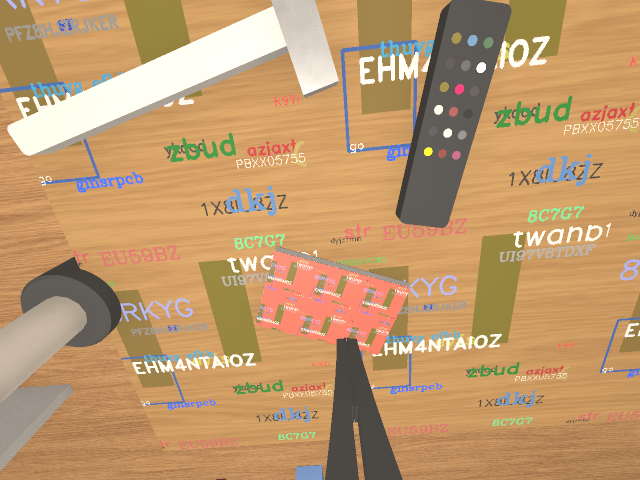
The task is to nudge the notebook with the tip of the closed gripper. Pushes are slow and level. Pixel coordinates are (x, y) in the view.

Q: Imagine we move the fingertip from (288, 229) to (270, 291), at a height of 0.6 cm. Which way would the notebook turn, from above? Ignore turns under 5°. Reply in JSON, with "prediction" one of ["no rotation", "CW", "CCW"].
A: {"prediction": "CCW"}
